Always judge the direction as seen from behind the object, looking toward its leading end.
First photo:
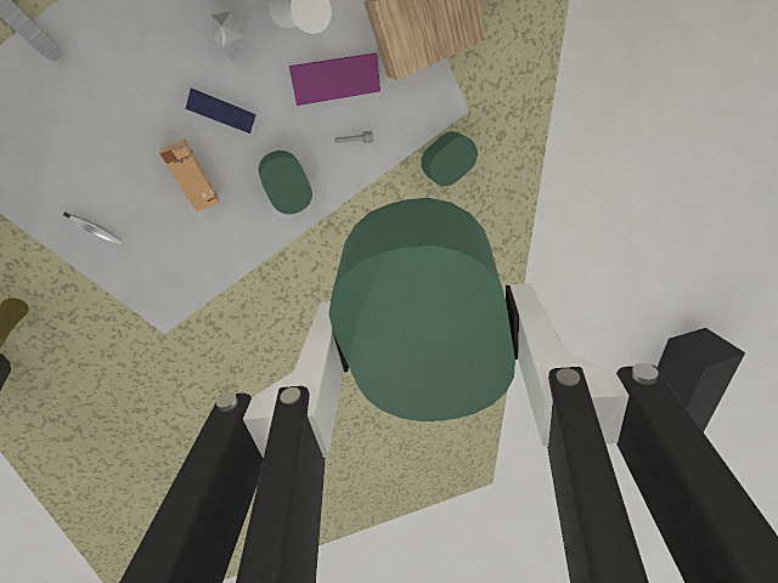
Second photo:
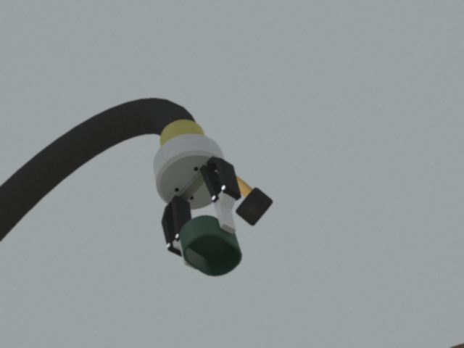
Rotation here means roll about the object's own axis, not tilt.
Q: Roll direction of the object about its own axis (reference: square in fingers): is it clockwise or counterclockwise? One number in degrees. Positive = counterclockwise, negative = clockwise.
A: 7
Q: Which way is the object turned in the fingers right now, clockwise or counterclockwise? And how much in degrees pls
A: 7° counterclockwise
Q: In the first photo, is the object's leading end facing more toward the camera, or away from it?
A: Away
